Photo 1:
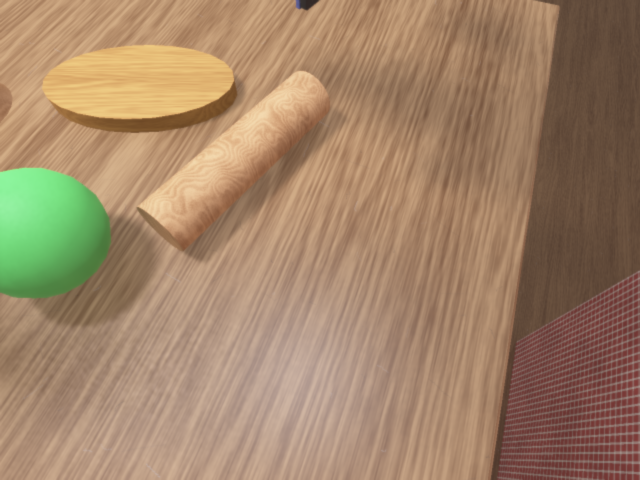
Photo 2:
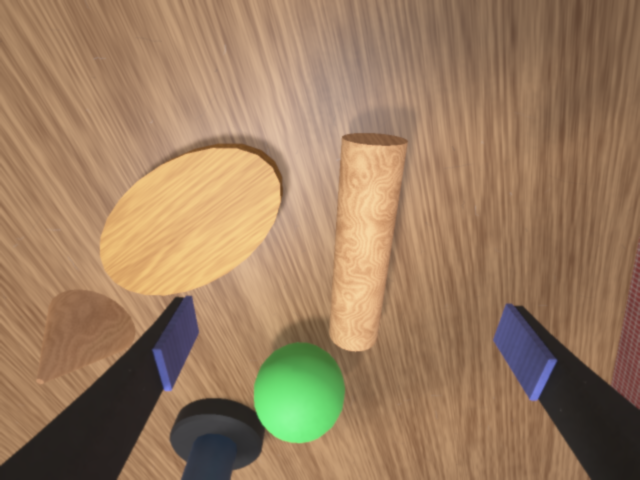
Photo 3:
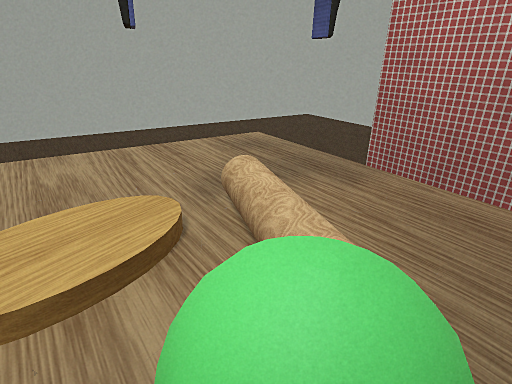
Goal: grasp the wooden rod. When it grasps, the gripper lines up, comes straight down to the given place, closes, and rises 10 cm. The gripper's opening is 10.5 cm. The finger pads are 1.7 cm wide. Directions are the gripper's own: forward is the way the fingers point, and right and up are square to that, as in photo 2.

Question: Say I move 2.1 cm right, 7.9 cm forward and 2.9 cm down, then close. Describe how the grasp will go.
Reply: The fingers miss it, and close on air.

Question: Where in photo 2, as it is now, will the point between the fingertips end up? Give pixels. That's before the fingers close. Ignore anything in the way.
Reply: (370, 267)

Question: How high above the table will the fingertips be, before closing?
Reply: 4.1 cm
